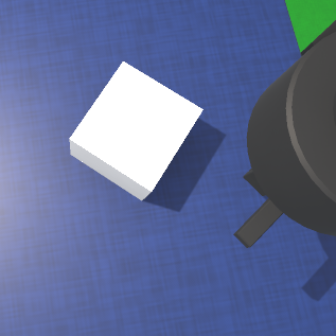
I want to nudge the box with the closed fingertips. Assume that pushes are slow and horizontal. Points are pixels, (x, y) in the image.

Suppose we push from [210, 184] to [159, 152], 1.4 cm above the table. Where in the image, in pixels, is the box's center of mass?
[132, 133]

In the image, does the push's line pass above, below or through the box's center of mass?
Through it

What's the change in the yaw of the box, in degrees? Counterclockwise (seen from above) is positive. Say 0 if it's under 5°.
0
